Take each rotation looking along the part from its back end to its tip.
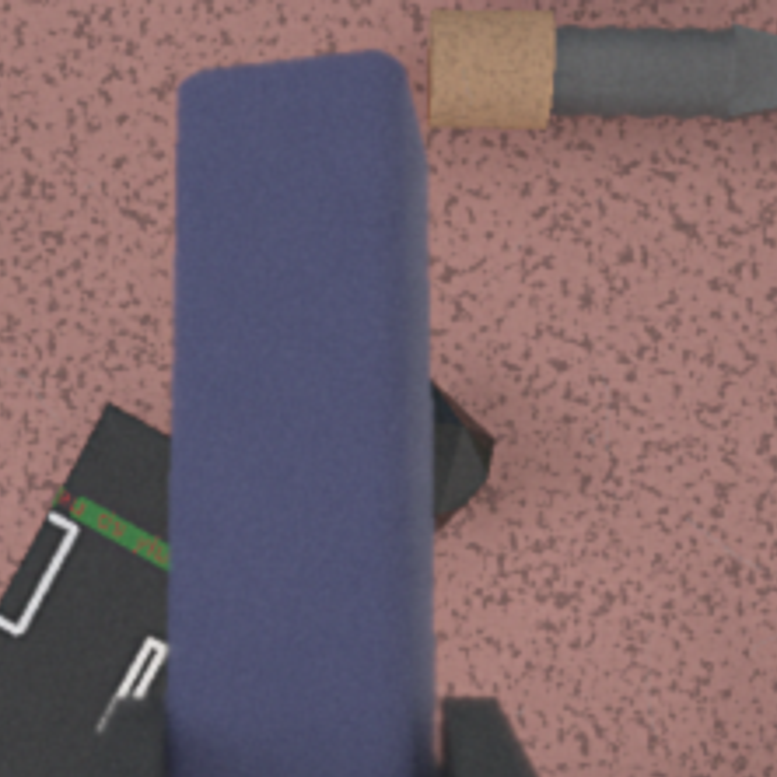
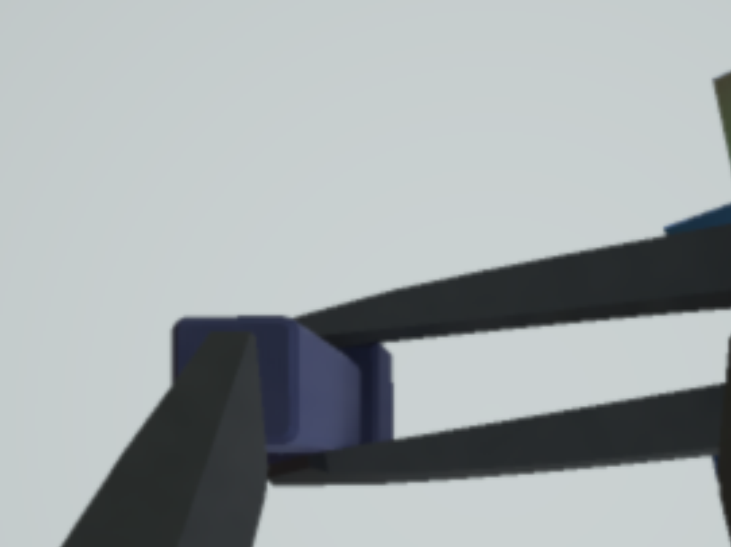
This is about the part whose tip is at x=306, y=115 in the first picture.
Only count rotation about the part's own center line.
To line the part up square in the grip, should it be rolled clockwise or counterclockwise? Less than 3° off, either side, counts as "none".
clockwise

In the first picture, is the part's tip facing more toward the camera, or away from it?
away
